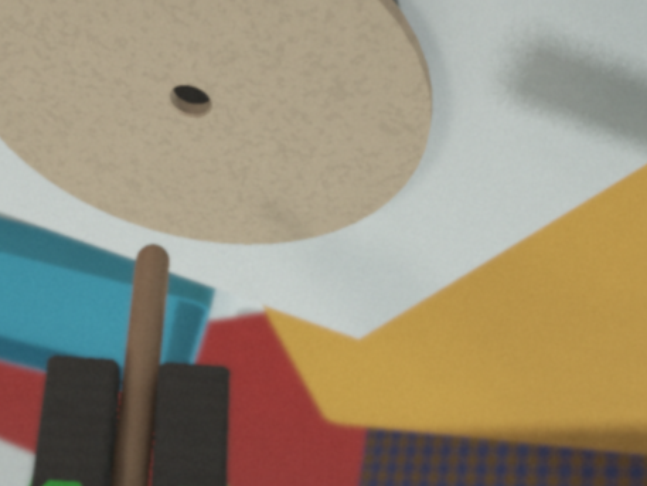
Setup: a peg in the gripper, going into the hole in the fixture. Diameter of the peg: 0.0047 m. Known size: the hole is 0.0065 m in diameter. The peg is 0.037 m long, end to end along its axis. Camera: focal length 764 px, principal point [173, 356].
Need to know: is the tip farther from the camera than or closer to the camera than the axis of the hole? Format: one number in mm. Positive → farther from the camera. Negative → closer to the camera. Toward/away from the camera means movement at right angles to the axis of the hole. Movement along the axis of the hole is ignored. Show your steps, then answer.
Tip at [154, 246], hole at [189, 101]
Gap along the axis ≈ 26.8 mm
Pushed straight in, it lands at [197, 93]
Its miss has a component of 10.3 px closer to the camera
Scale that way ≈ 4.39 px/mm
Offset = 10.3 / 4.39 = 2.3 mm
Answer: -2.3
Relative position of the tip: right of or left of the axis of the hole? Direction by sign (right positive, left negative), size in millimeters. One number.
0.8
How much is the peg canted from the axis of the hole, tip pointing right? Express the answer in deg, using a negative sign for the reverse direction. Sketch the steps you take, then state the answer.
Tip at [154, 246]
30 mm back along its center line: [132, 459]
If it were straight, that would be at [96, 454]
The difference has a component of 35.7 px right
At about 8.1 px/mm, that's 35.7 / 8.1 = 4.4 mm
Its rear end leans asin(4.4 / 30) = 8° that way, so its tip points left
Answer: -8
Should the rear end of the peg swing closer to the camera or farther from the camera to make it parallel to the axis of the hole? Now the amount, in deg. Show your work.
If it were straight, the peg would be seen about 62° from end-on
It's seen about 61° from end-on
Its rear end leans 62 - 61 = 1° closer to the camera, so its tip points farther from the camera
Answer: Farther, 1°
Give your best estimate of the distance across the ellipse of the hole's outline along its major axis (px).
42 px
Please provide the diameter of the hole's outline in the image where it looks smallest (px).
28 px
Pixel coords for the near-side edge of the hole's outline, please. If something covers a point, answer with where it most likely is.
[193, 87]
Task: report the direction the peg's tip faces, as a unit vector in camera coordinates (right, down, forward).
[0.08, -0.93, 0.36]
